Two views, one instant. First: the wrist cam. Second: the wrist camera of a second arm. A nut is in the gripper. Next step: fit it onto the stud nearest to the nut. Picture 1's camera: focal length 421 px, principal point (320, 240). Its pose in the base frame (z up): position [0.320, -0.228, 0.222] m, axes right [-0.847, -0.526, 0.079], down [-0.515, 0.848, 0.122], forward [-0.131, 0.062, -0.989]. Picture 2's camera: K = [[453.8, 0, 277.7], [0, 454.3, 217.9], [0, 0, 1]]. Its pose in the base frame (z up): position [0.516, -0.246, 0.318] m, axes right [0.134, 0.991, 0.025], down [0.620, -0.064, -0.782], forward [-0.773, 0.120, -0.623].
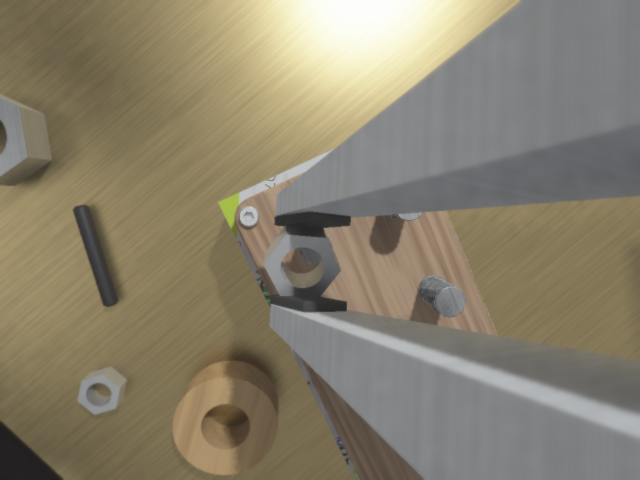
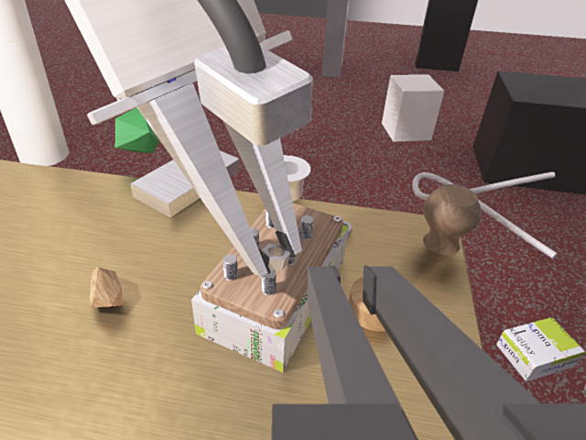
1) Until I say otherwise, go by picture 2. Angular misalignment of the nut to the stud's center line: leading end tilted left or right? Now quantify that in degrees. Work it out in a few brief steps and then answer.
Leading end at (273, 262)
10 mm back along its center line: (276, 249)
If it were straight, that would be at (274, 250)
The difference has a component of 2.7 px right
At about 1.59 px/mm, that's 2.7 / 1.59 = 1.7 mm
Its back end leans asin(1.7 / 10) = 10° that way, so its leading end points left
So: 10 deg left
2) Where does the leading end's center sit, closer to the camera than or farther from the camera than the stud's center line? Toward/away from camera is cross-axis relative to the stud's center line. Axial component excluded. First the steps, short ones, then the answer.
Leading end at (273, 262), stud at (269, 273)
Gap along the axis ≈ 13.7 mm
Pushed straight on, it lands at (273, 277)
Its miss has a component of 4.2 px closer to the camera
Scale that way ≈ 1.09 px/mm
Offset = 4.2 / 1.09 = 3.9 mm
So: Closer
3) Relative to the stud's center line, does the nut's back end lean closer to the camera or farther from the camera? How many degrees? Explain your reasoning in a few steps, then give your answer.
Leading end at (273, 262)
10 mm back along its center line: (276, 249)
If it were straight, that would be at (274, 250)
The difference has a component of 1.5 px farther from the camera
At about 1.08 px/mm, that's 1.5 / 1.08 = 1.4 mm
Its back end leans asin(1.4 / 10) = 8° that way, so its leading end points closer to the camera
So: 8 deg farther
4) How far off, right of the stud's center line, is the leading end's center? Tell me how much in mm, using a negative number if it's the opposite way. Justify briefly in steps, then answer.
Leading end at (273, 262), stud at (269, 273)
Gap along the axis ≈ 13.7 mm
Pushed straight on, it lands at (273, 277)
Its miss has a component of 4.4 px right
Scale that way ≈ 1.51 px/mm
Offset = 4.4 / 1.51 = 2.9 mm
So: 2.9
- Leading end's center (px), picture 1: (301, 254)
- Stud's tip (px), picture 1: (316, 247)
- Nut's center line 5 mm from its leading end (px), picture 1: (302, 262)
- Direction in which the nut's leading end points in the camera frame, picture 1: [-0.07, -0.34, 0.94]
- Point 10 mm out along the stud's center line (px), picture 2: (269, 262)
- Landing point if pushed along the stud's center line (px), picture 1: (299, 247)
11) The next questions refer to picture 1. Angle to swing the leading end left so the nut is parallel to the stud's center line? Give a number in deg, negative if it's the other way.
0
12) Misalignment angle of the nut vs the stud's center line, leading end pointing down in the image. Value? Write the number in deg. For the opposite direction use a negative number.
-13
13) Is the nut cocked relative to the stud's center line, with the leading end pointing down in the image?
No
